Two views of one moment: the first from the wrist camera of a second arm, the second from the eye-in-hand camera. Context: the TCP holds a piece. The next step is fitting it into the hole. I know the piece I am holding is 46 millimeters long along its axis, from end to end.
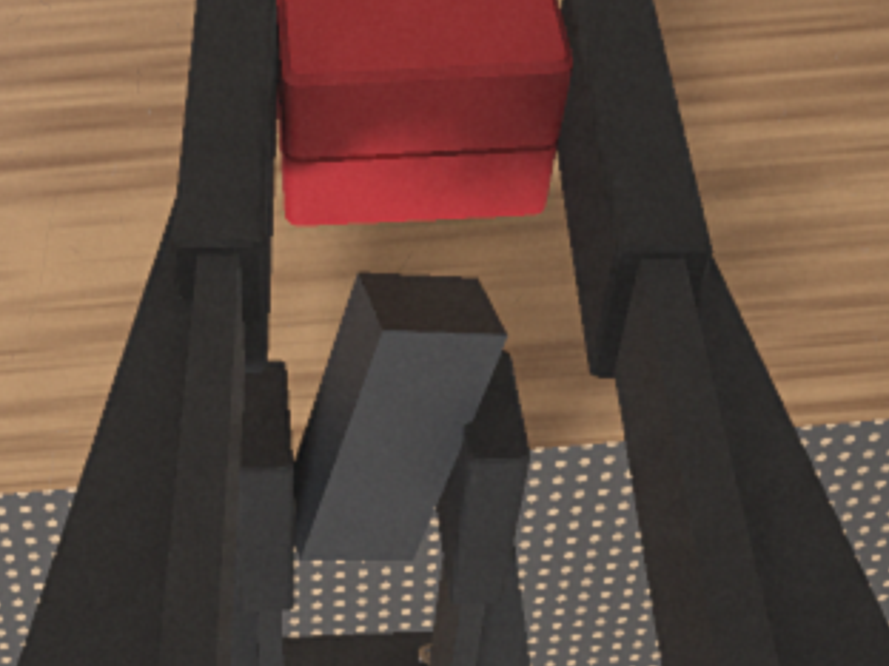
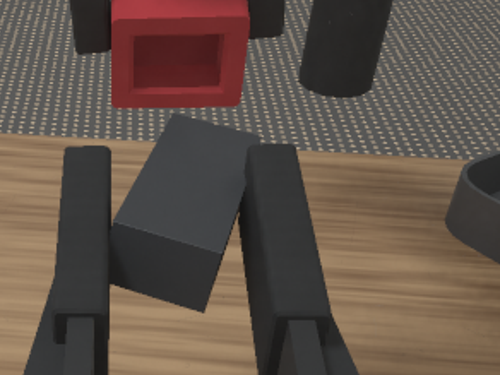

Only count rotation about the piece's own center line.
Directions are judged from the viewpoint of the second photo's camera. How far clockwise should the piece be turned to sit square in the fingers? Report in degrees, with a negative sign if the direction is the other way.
-10

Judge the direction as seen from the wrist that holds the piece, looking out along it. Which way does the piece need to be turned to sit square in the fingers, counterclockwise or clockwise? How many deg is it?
Counterclockwise, 10°

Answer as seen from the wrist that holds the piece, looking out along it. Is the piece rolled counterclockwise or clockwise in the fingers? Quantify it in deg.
Clockwise, 10°

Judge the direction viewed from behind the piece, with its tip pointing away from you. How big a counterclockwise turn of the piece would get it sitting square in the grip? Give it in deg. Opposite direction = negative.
10
